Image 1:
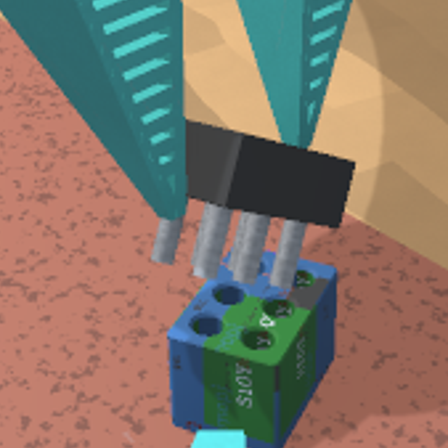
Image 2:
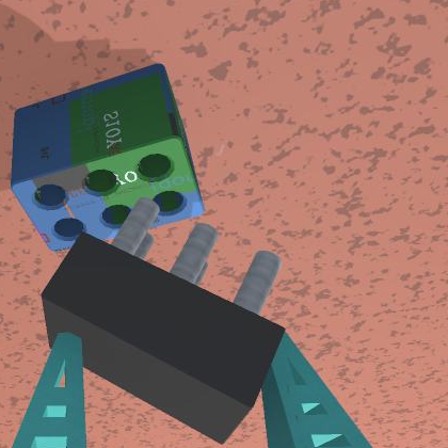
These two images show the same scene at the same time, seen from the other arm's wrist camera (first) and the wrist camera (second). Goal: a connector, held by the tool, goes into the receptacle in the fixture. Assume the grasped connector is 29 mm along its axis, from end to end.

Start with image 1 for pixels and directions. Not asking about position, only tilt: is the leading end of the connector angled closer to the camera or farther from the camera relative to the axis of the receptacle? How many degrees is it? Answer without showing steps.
closer, 30°
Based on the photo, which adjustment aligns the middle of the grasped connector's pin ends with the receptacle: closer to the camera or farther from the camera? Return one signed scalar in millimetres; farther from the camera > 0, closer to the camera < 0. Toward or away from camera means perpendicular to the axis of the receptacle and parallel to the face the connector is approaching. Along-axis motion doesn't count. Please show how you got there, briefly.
Image 1: leading end at [221, 274], receptacle at [255, 299]
Image 2: leading end at [201, 246], receptacle at [109, 200]
Let g be the gap along the axis, d the offset away from image 1's camera, and s the offset to the right in image 1
s ≈ -7.0 mm
In image 1 it looks 5.2 mm out along the axis: 0.8 g + 0.6 d + 0.01 s = 5.2
In image 2 it looks 17.0 mm across the axis (right is positive): -0.79 d - 0.61 s = 17.0
Solving: g = 18.7 mm, d = -16.1 mm
Answer: 16.1
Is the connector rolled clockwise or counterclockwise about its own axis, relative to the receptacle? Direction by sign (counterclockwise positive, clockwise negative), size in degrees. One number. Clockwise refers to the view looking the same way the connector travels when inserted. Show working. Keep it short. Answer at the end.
Across its leading end, its midline runs from [195, 264] to [249, 283]
Matched to the receptacle, that would run from [188, 264] to [256, 284]
So it's rolled about 21° clockwise
Answer: -21
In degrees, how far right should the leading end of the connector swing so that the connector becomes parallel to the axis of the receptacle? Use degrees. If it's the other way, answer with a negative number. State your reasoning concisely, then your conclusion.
Leading end at [221, 274]
20 mm back along its center line: [245, 179]
If it were straight, that would be at [219, 191]
The difference has a component of 25.4 px right
At about 4.99 px/mm, that's 25.4 / 4.99 = 5.1 mm
Its back end leans asin(5.1 / 20) = 15° that way, so its leading end points left
Answer: 15
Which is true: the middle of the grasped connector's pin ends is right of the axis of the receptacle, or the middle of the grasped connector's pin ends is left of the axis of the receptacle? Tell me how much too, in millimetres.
left, 7.0 mm
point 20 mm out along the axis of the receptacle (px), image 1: [254, 225]
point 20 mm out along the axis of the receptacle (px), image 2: [116, 272]
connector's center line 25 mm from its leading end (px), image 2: [145, 354]
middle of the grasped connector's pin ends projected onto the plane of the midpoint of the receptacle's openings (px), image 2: [186, 179]
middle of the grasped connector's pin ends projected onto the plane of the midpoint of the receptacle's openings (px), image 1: [223, 345]
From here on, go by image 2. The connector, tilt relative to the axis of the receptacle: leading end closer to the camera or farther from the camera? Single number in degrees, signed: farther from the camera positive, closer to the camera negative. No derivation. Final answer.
-3
